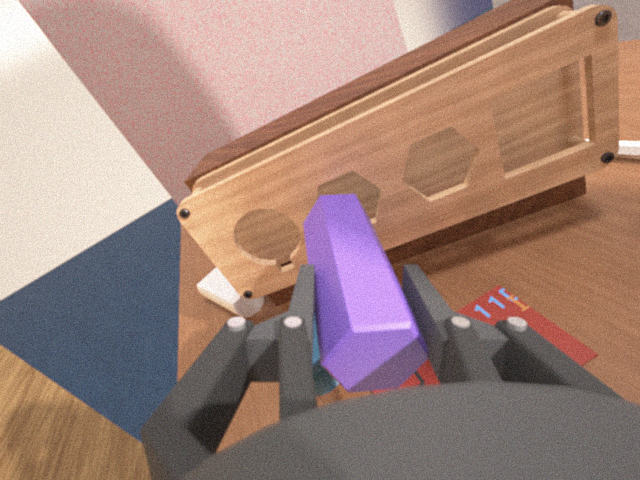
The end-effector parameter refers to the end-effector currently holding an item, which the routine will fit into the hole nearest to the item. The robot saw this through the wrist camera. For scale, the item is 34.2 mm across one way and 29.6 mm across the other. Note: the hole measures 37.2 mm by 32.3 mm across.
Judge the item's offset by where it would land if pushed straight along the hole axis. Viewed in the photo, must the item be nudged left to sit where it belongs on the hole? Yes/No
No

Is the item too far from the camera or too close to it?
Too far from the camera, by 6 mm.

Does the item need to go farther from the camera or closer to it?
Closer to the camera, by 6 mm.

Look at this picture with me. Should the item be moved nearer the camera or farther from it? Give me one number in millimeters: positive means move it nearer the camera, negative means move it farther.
+6 mm

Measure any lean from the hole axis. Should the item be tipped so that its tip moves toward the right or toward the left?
Its tip should move toward the right.

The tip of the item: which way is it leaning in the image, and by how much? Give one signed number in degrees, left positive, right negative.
5.8°
